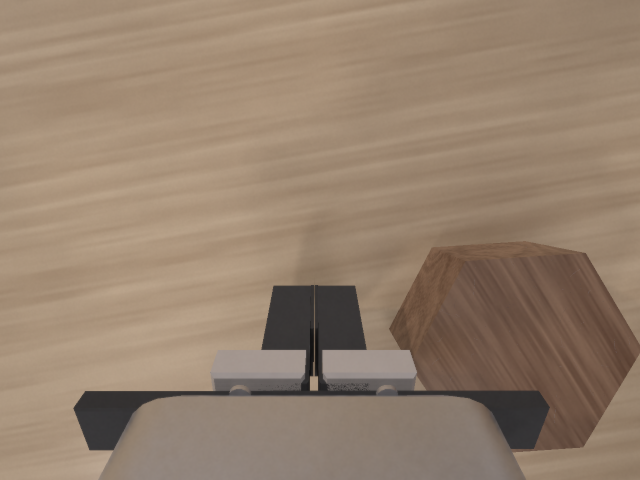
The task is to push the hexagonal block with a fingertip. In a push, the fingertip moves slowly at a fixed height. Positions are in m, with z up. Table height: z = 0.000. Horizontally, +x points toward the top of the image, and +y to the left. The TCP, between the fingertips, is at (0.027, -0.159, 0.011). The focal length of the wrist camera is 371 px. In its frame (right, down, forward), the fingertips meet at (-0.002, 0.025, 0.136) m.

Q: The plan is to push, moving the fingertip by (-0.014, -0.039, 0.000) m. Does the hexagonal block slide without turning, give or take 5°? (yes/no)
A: no

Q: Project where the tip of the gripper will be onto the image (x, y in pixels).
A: (420, 344)

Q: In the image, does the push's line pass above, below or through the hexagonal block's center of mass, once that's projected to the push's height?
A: Below it

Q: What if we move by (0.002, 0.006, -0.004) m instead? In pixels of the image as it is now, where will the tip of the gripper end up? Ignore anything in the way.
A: (298, 298)

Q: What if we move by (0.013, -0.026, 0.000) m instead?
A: (385, 273)

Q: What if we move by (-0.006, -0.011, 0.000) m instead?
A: (344, 322)

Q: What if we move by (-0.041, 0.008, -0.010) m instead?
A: (295, 397)

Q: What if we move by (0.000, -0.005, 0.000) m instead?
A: (328, 307)
